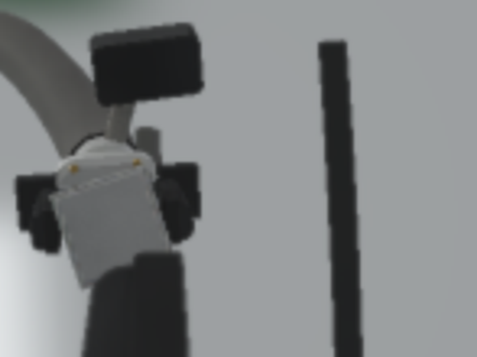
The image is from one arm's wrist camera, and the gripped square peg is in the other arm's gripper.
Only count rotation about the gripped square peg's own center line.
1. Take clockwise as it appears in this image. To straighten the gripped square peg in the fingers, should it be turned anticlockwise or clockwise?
clockwise

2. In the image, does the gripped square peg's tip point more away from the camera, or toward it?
toward
